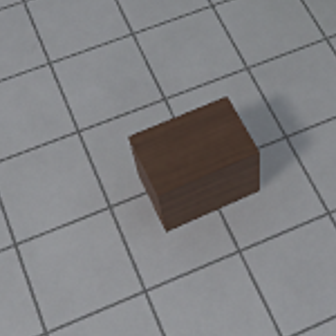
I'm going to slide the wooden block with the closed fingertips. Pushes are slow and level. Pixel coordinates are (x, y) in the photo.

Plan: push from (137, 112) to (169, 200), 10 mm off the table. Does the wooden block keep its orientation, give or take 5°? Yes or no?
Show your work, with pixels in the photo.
In the photo, it goes mostly down.
The center of mass is at (196, 164). Projected to the push's height, it's at (197, 171).
The push's line passes left of the center of mass.
Pushing down, left of the center of mass, turns it counterclockwise.
Answer: No
